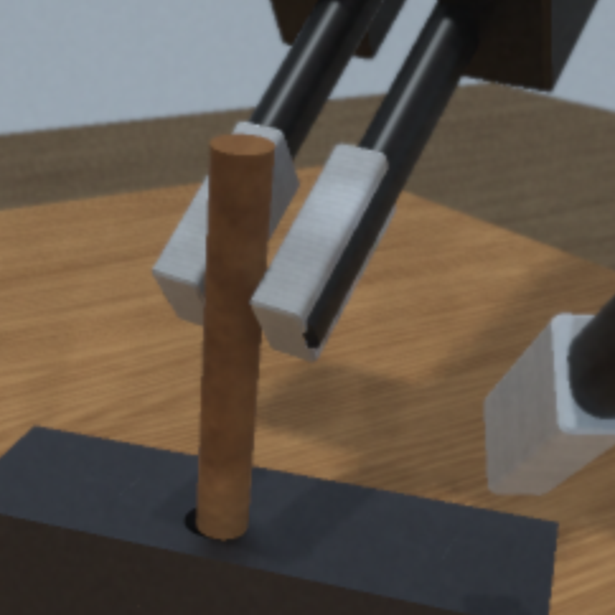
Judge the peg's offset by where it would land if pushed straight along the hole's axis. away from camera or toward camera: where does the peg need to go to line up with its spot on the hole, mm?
away from camera, 1.5 mm
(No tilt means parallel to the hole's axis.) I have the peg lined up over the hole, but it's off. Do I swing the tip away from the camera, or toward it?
Toward the camera.
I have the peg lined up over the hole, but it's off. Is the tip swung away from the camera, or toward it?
Away from the camera.
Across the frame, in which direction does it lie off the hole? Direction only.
right
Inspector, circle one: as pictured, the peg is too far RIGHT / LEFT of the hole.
Right
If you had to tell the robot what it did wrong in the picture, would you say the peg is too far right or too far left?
I'd say it's too far right.
